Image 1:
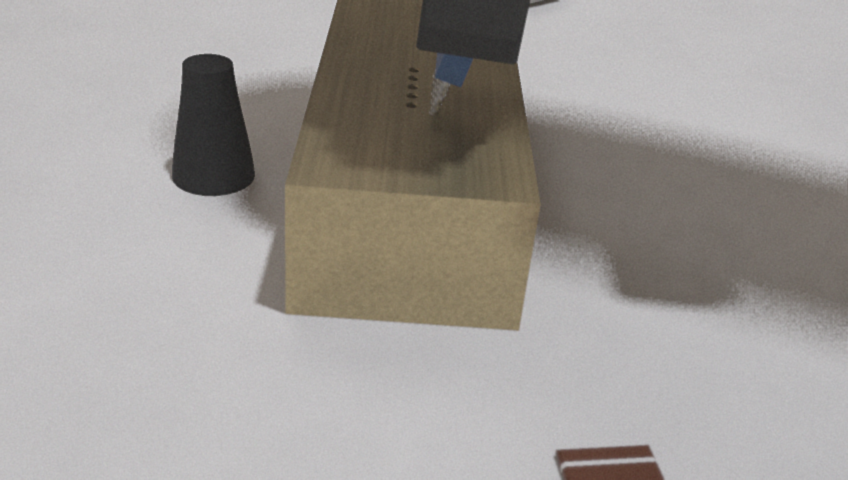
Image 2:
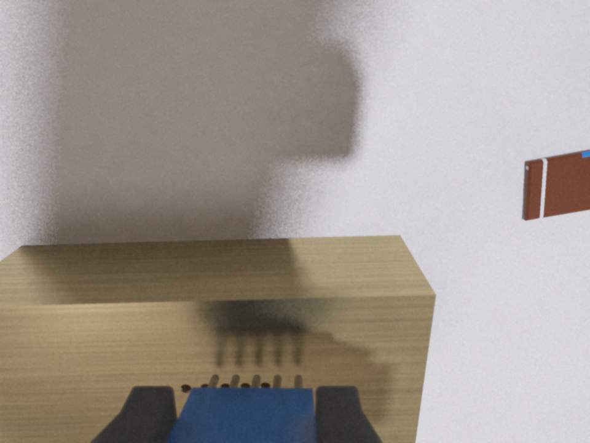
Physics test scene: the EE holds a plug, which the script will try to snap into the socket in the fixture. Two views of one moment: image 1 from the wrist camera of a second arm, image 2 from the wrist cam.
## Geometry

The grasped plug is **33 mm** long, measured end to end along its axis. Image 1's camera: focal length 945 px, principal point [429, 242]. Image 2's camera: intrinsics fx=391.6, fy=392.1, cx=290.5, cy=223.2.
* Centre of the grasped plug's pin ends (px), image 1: [434, 94]
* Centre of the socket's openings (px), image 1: [412, 86]
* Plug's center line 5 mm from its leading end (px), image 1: [442, 76]
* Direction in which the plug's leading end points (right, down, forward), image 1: [-0.35, 0.78, 0.52]
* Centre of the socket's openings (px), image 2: [225, 387]
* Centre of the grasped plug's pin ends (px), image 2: [256, 378]
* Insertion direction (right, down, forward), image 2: [0.00, -0.40, 0.92]
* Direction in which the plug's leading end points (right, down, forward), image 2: [0.01, -0.13, 0.99]
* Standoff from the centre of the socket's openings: 2 mm
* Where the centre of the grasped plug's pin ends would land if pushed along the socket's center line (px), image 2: [257, 371]
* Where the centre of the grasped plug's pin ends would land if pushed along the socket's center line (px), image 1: [434, 103]
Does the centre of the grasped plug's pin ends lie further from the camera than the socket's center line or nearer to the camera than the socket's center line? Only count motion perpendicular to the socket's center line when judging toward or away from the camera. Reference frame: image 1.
Nearer
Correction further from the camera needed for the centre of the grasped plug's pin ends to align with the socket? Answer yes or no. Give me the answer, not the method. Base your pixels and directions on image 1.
Yes
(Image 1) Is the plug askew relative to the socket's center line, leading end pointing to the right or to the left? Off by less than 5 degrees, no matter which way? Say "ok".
Left
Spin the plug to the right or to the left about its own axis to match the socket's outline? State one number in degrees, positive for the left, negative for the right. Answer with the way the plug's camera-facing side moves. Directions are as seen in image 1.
-1.7
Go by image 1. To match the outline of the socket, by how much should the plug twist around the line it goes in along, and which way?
Anticlockwise, 1.7°.
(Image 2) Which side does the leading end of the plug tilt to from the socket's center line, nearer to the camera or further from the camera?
Further
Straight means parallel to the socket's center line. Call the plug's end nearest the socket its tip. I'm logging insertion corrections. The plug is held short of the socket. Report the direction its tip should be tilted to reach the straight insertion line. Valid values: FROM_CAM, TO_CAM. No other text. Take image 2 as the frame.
TO_CAM
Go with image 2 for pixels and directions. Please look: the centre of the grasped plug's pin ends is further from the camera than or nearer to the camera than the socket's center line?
Nearer
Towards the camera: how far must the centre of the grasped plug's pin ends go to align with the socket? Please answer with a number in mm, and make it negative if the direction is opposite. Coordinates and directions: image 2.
-7
